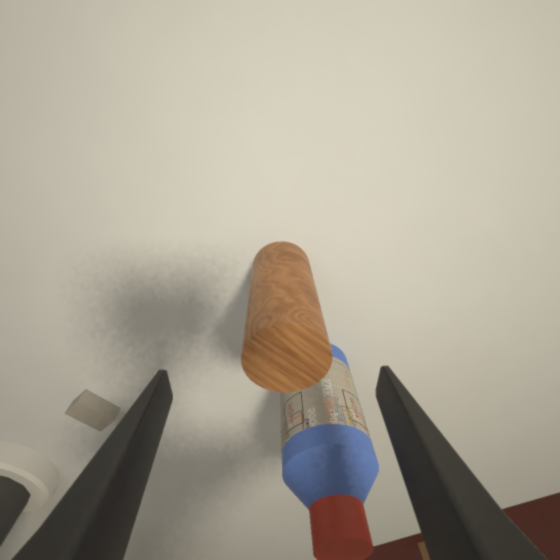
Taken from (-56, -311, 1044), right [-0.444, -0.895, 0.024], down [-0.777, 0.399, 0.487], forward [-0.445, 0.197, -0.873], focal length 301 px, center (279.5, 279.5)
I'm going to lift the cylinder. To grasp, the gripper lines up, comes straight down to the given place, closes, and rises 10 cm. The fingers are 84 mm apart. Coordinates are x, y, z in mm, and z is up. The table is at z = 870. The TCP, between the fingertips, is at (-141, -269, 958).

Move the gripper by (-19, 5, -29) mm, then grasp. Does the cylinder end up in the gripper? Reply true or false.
false
